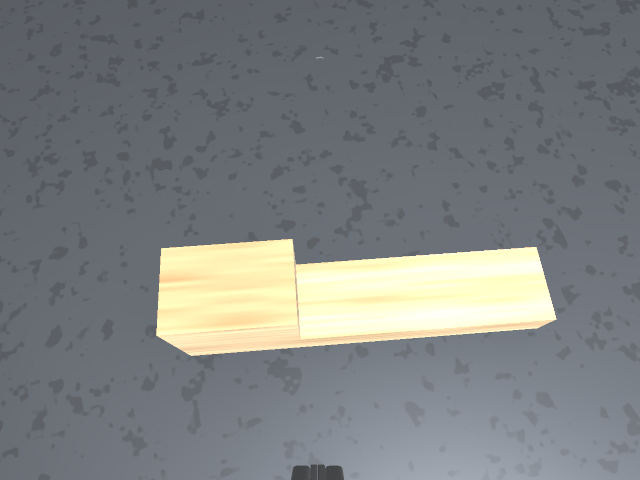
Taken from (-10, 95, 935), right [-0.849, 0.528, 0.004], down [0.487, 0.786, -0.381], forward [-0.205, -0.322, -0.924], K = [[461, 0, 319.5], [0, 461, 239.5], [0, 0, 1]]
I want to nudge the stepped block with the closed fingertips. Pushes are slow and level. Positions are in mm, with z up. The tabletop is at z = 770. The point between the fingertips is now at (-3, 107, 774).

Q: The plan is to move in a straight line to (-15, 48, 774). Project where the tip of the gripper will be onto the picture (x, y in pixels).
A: (262, 302)

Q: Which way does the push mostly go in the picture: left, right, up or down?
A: up

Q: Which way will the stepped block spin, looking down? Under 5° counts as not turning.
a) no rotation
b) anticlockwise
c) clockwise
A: c
